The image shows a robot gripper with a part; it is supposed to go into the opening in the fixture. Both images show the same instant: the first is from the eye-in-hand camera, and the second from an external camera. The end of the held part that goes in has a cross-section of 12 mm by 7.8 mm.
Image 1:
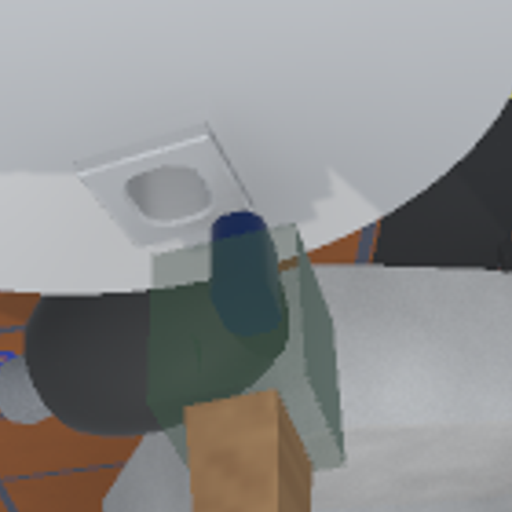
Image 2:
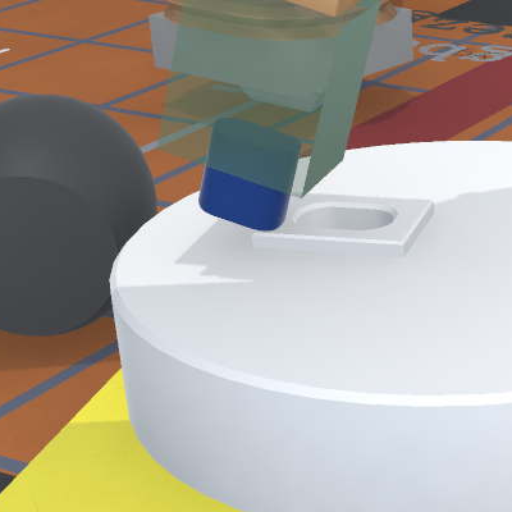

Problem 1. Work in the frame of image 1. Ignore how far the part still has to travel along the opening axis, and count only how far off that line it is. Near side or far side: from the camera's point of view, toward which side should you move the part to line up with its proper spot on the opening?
Near side
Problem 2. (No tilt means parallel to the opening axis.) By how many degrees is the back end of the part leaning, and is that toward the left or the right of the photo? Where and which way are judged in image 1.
6.2°, toward the left.
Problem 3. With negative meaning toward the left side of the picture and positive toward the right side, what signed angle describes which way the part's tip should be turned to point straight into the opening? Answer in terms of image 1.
-6.2°
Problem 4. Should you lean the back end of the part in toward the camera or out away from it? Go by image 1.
away
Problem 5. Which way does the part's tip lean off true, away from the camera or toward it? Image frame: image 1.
Away
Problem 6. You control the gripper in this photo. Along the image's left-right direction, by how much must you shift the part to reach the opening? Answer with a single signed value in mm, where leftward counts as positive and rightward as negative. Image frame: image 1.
+8.9 mm
